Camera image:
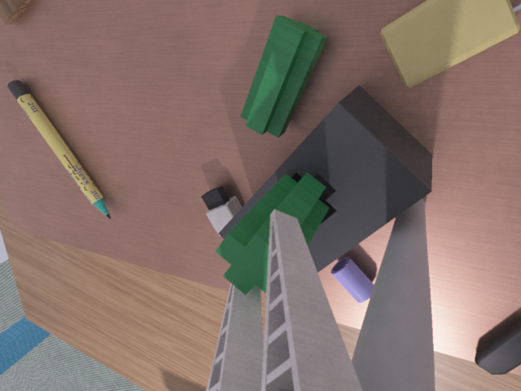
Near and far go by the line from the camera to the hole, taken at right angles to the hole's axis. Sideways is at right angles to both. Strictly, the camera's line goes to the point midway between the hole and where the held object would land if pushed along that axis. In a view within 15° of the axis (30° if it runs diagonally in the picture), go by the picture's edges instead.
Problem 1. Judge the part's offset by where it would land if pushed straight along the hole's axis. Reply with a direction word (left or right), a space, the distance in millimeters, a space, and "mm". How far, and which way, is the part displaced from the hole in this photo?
left 3.0 mm
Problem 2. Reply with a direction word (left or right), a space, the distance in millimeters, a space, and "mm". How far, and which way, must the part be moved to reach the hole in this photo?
right 3.0 mm
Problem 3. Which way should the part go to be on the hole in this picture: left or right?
right
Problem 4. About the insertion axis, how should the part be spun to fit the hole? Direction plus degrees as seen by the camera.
CW 7°
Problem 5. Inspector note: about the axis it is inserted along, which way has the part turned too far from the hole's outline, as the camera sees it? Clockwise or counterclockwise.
counterclockwise
